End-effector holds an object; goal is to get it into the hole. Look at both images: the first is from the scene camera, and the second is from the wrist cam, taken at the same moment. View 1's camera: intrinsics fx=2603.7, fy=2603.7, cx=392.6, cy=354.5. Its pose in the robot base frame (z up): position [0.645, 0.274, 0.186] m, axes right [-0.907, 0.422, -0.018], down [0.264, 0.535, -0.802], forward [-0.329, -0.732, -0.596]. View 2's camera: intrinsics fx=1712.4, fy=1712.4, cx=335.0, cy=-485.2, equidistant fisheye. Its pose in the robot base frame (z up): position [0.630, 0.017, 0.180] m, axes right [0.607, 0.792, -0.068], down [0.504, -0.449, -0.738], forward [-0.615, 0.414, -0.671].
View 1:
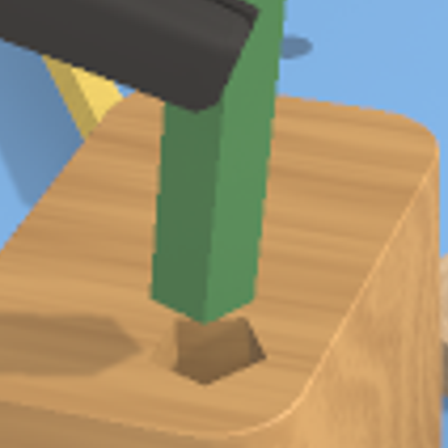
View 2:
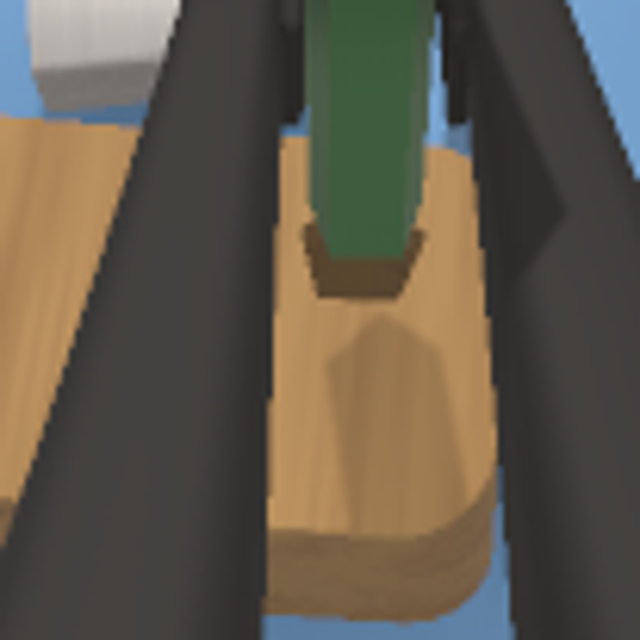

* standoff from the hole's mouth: 8.4 mm
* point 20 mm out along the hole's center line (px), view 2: [349, 168]
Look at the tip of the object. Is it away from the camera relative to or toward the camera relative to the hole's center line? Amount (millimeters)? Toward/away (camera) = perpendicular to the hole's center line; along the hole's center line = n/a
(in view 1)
toward, 0.8 mm
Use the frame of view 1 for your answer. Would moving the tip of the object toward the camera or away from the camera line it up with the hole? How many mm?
away, 0.8 mm
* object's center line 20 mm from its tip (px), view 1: [214, 145]
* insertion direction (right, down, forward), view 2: [0.07, 0.74, 0.67]
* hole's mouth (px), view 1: [208, 348]
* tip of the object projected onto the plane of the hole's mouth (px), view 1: [206, 352]
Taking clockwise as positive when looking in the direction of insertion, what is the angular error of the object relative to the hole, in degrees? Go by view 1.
-5°
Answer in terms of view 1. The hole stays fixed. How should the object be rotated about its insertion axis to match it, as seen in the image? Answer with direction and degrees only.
clockwise 5 degrees
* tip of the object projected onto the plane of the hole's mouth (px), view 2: [369, 250]
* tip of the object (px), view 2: [365, 217]
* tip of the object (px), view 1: [201, 290]
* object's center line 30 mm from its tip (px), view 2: [370, 28]
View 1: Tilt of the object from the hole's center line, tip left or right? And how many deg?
left, 7°
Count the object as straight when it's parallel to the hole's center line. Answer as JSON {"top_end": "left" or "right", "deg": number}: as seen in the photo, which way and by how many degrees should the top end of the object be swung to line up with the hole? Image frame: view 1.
{"top_end": "left", "deg": 7}
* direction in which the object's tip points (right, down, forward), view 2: [0.00, 0.83, 0.55]
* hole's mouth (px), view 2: [361, 250]
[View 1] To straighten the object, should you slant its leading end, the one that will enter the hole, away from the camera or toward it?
toward
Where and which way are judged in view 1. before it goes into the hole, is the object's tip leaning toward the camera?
no
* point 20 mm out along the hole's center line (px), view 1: [196, 197]
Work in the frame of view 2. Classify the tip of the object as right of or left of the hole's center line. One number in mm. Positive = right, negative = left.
0.8
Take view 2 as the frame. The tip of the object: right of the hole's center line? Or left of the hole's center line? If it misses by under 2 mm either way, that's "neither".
neither
